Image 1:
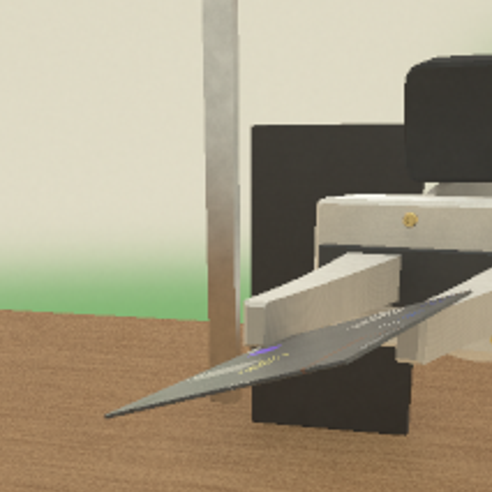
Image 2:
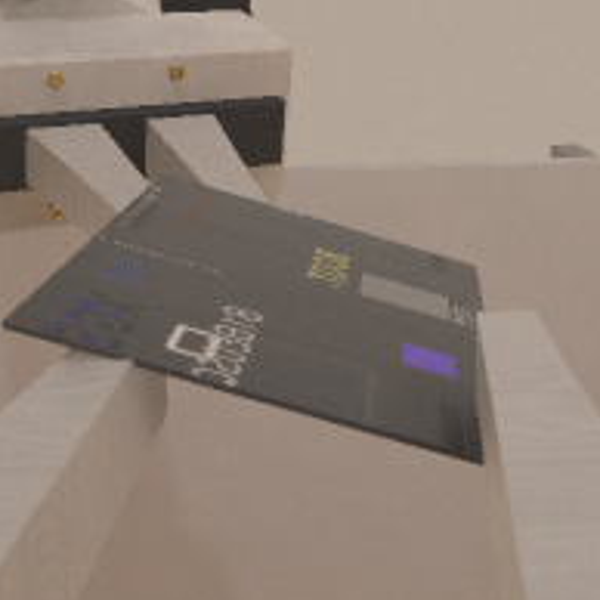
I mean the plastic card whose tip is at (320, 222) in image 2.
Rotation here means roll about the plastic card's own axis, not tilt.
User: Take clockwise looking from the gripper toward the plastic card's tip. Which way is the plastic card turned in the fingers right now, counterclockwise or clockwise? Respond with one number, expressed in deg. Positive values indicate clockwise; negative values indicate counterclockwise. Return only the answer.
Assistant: +18

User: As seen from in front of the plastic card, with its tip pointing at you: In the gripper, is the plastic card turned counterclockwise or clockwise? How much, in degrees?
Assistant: 18° counterclockwise

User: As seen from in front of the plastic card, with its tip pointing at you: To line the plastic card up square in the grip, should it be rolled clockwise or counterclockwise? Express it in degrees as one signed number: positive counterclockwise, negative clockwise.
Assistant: -18

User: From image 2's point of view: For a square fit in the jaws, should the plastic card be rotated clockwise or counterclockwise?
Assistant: Counterclockwise
